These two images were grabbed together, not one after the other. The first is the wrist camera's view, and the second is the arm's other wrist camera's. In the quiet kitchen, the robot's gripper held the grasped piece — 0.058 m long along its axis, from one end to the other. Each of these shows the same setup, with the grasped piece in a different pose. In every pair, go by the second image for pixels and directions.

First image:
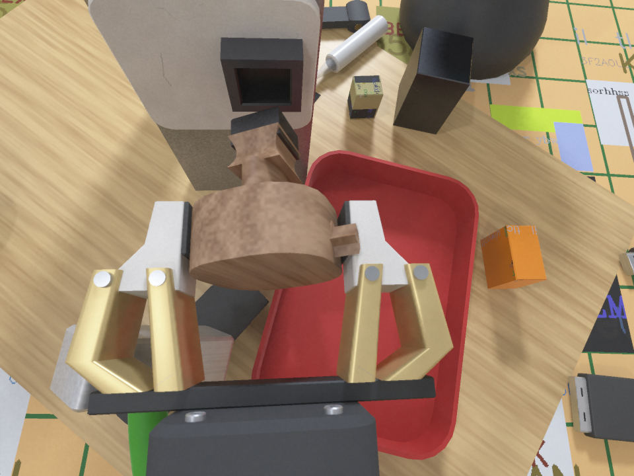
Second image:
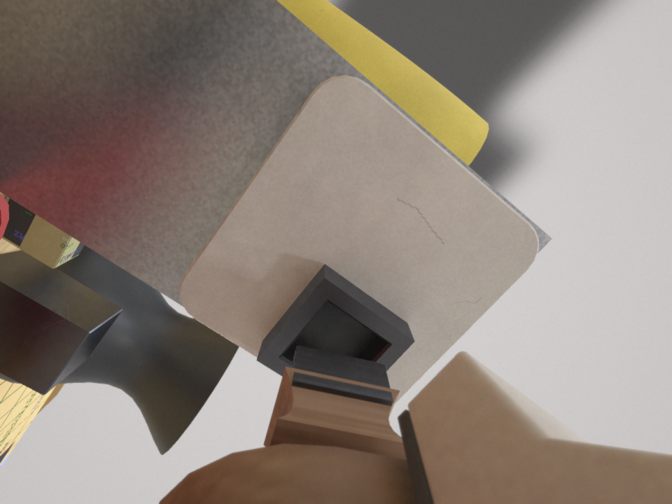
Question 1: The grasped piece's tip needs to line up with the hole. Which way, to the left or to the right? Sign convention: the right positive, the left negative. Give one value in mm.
1
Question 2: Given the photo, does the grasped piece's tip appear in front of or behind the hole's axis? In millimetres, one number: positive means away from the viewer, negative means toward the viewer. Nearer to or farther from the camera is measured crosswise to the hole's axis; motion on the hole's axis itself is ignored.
-1
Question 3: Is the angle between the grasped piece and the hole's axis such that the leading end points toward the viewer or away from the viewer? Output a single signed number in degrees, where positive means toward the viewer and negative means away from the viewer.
2
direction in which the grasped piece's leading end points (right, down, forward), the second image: [-0.03, -0.35, 0.94]

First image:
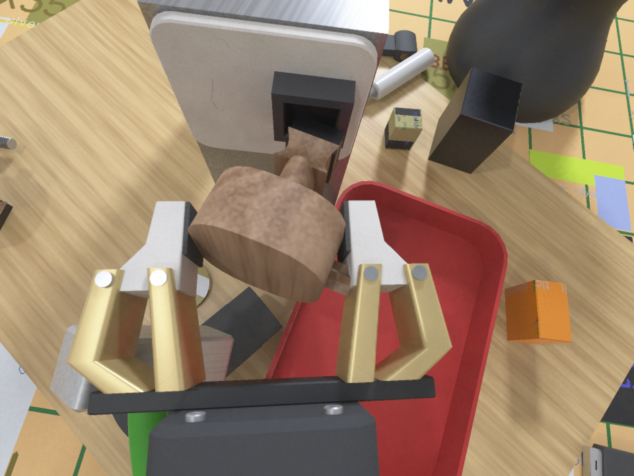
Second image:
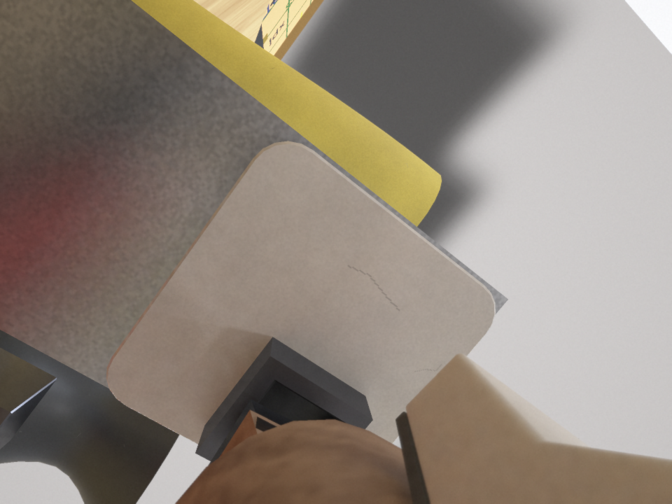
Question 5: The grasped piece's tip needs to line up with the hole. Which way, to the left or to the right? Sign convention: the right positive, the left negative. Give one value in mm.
5
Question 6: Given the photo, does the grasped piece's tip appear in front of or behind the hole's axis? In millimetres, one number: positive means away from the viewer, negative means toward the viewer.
1
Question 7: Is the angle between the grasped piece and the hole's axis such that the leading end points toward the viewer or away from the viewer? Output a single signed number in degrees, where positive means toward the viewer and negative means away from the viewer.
-11
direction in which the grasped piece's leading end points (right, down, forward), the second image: [-0.36, -0.05, 0.93]

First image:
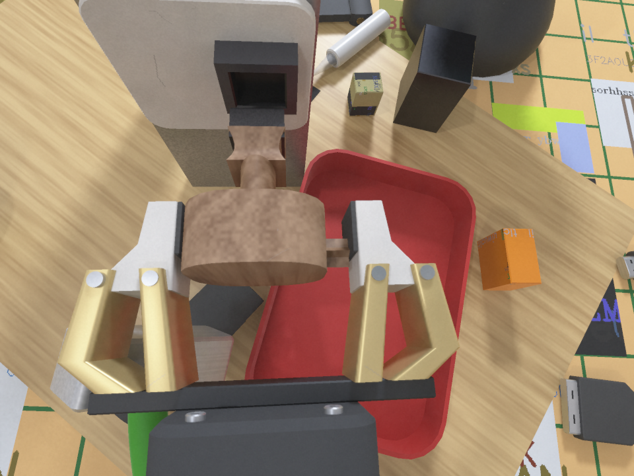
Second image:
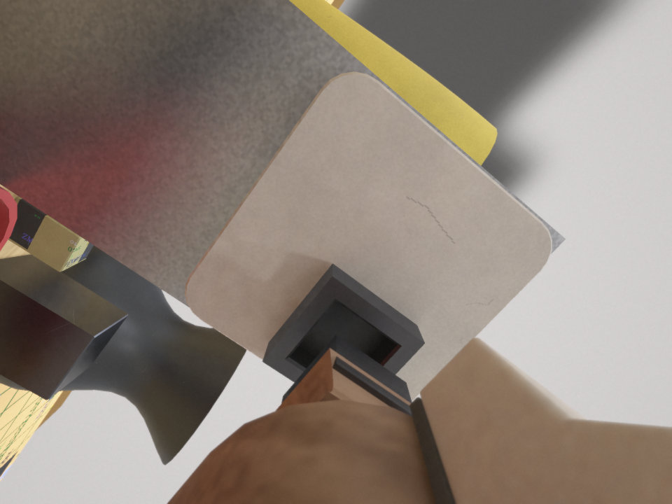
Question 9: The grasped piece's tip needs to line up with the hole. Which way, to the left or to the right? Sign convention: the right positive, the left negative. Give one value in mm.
0
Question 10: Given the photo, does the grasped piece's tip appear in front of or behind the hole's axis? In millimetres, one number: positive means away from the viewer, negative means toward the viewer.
0
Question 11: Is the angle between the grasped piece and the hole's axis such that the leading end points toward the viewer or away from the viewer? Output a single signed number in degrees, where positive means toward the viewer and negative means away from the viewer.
0
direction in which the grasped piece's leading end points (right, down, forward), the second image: [0.00, -0.29, 0.96]

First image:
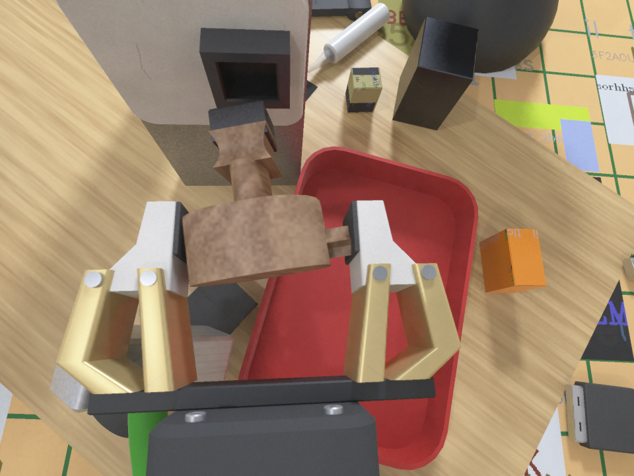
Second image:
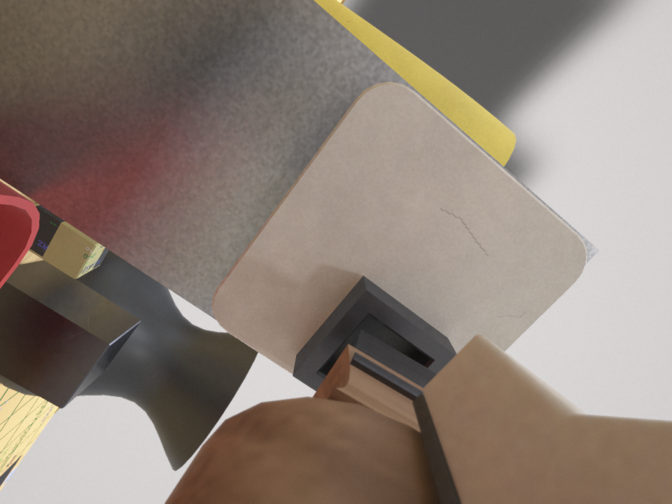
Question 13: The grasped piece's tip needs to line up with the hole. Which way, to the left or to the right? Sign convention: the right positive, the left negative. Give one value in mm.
0
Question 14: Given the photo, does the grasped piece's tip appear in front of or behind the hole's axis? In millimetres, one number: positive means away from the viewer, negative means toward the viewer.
-4
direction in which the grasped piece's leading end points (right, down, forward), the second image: [0.19, -0.31, 0.93]
